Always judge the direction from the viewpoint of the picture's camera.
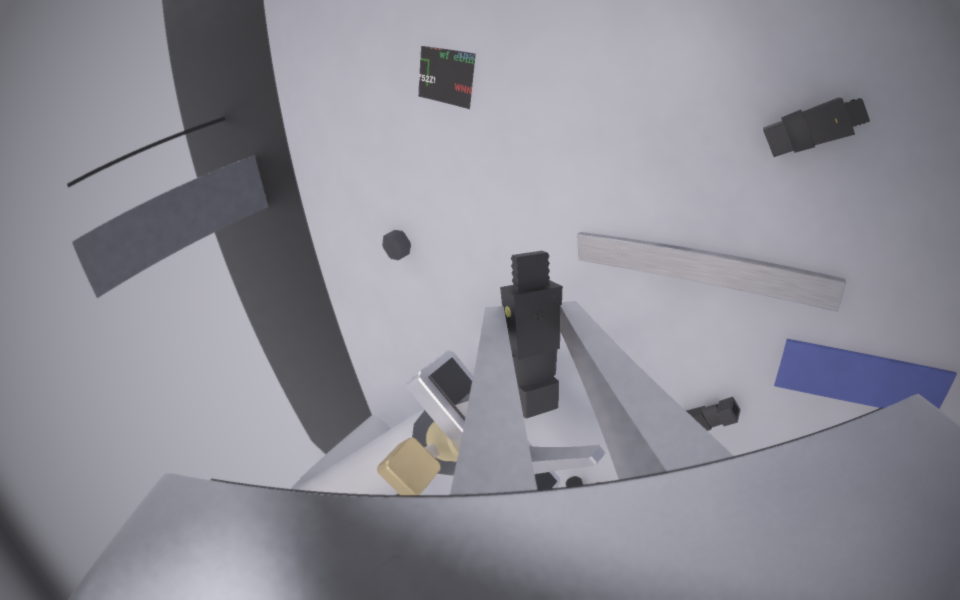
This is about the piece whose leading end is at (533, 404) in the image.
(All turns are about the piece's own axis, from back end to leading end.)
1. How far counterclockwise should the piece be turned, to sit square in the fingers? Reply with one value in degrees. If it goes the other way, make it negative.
-21
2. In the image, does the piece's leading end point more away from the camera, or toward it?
Away
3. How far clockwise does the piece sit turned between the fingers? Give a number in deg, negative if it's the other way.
-21
